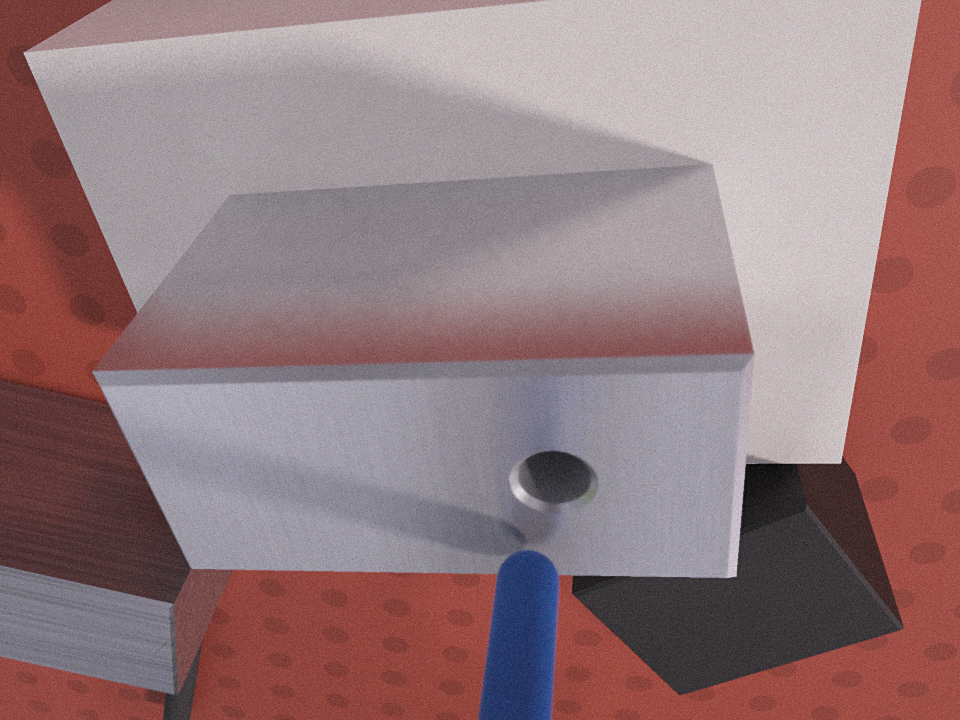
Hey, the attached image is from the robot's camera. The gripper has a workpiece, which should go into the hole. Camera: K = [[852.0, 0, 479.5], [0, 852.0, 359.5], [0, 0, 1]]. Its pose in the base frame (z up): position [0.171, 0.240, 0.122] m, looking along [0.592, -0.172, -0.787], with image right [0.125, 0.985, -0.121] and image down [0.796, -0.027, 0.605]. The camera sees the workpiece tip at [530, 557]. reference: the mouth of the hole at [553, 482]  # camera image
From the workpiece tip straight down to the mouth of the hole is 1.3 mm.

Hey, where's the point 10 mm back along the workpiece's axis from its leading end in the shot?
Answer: [521, 644]

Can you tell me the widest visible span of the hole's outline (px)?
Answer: 75

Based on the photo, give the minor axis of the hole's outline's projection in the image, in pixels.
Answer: 52

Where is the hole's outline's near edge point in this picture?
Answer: [556, 455]

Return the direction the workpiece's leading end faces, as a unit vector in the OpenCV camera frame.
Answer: [0.12, -0.60, 0.79]

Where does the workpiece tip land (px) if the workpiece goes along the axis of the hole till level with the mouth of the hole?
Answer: [531, 547]

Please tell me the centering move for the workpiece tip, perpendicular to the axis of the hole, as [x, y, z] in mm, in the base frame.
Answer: [-9.2, 3.0, 0.0]

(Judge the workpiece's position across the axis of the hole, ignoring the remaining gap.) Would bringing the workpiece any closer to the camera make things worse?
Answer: No

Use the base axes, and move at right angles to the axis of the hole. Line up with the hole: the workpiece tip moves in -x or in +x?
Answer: -x

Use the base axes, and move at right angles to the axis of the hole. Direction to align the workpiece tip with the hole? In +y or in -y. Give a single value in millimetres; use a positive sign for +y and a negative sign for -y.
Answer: 3.0

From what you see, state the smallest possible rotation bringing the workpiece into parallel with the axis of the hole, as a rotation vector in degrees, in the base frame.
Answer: [0, 0, 0]

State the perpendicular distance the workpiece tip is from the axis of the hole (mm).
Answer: 9.6
